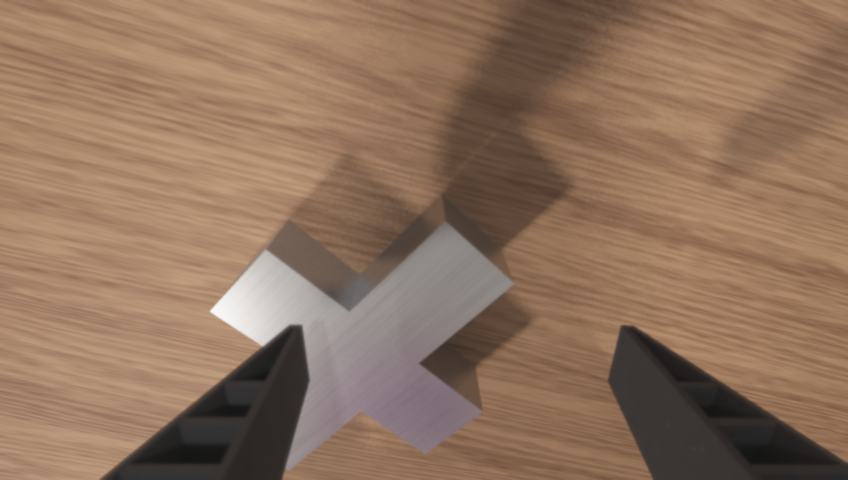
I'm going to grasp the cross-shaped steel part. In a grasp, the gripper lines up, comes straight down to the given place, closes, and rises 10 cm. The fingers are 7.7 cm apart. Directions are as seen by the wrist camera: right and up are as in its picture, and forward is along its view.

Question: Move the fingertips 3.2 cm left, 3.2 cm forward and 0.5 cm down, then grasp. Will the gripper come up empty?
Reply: No

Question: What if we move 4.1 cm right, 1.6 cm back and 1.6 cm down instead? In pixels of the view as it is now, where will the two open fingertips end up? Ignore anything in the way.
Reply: [476, 447] and [836, 448]
